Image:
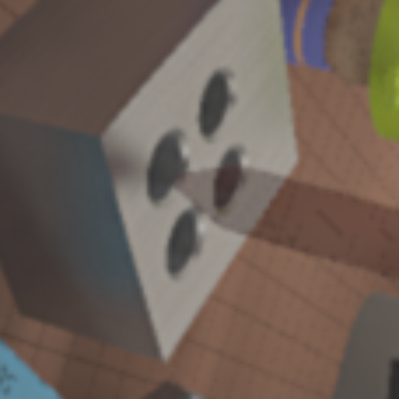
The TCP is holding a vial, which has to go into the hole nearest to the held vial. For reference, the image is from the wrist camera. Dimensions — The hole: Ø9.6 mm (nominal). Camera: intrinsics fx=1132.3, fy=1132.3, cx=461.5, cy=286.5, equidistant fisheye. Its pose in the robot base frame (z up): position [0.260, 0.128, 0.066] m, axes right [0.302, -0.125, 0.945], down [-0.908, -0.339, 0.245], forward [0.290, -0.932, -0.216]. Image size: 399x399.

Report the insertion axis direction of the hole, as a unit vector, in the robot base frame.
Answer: [0.00, 0.00, -1.00]
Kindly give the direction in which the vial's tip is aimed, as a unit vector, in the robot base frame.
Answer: [0.00, 0.11, -0.99]
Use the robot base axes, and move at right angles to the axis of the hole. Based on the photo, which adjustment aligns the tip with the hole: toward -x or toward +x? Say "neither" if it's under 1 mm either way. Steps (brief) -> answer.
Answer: Move toward the bottom of the picture ≈ -1.3 mm, along [-0.94, -0.33, 0.00]
Move further from the camera ≈ 1.9 mm, along [0.33, -0.94, 0.00]
x: -1.3 × -0.94 + 1.9 × 0.33 = 1.8 mm
Answer: +x
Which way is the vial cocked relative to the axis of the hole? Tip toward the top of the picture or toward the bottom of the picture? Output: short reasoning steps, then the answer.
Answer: Tip at [179, 181]
20 mm back along its center line: [319, 221]
If it were straight, that would be at [316, 215]
The difference has a component of 5.5 px toward the bottom of the picture
At about 7.92 px/mm, that's 5.5 / 7.92 = 0.7 mm
Its rear end leans asin(0.7 / 20) = 2° that way, so its tip points toward the top of the picture
Answer: Up
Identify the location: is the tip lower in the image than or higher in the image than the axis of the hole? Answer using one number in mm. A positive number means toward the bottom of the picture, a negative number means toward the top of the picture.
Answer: 1.3
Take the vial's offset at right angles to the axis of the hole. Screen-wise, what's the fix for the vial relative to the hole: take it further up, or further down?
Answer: Take it further up on the screen.
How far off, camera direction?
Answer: 1.9 mm too close to the camera.
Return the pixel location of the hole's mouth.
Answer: [168, 168]
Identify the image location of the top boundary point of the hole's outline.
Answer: [177, 134]
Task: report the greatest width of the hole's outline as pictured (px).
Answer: 71 px
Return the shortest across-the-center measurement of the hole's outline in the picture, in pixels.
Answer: 33 px
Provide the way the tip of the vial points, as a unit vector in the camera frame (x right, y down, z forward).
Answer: [-0.95, -0.28, 0.11]
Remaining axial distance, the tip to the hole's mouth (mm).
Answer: 3.1 mm
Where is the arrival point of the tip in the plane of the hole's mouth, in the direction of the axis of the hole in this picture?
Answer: [159, 176]
